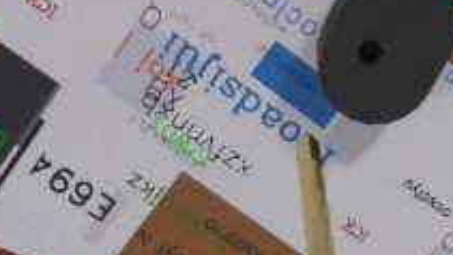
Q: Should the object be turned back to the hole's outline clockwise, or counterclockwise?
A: clockwise
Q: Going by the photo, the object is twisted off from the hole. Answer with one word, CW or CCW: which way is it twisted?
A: CCW
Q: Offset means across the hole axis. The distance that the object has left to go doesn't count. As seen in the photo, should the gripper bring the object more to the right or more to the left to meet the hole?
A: It should bring it more to the right.
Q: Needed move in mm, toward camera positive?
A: 3.6 mm
